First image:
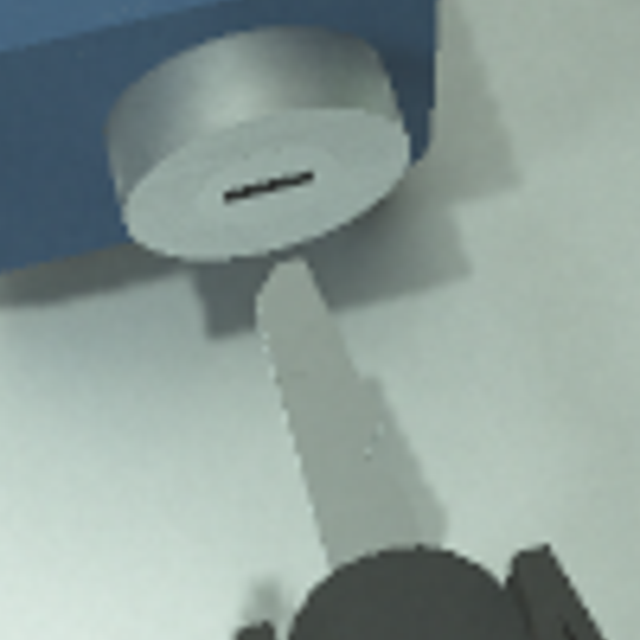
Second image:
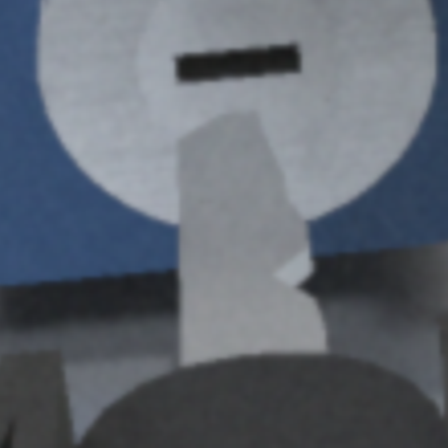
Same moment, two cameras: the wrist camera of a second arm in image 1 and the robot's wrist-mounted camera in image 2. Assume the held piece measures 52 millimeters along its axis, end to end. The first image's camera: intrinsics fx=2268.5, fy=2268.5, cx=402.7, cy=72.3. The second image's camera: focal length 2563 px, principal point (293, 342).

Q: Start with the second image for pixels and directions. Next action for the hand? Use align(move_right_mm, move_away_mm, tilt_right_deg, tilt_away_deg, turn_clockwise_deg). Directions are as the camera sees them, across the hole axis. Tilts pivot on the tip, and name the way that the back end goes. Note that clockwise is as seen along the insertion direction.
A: align(0.1, 0.0, 0, 0, 0)
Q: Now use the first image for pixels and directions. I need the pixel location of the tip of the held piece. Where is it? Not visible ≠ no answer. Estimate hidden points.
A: (290, 265)
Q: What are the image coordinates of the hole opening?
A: (268, 186)
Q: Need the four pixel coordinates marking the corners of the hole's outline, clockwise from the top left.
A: (223, 191), (313, 169), (314, 181), (224, 203)
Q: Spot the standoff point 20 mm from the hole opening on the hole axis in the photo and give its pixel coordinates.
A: (321, 369)
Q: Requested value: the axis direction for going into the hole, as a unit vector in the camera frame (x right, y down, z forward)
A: [-0.28, -0.83, 0.48]
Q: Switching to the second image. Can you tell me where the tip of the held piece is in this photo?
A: (240, 124)
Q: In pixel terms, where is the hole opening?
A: (238, 63)
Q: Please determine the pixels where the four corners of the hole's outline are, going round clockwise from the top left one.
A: (173, 54), (299, 42), (302, 72), (177, 84)
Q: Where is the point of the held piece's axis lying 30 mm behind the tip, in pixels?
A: (256, 373)
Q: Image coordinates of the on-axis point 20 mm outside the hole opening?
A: (246, 208)
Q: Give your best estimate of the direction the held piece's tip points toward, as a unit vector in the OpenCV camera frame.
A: [-0.05, -0.57, 0.82]
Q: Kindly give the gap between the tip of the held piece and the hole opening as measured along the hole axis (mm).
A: 8.8 mm
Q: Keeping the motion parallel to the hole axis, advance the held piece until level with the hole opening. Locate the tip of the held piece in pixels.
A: (236, 63)
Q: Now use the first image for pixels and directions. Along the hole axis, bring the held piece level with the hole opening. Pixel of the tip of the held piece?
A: (268, 186)
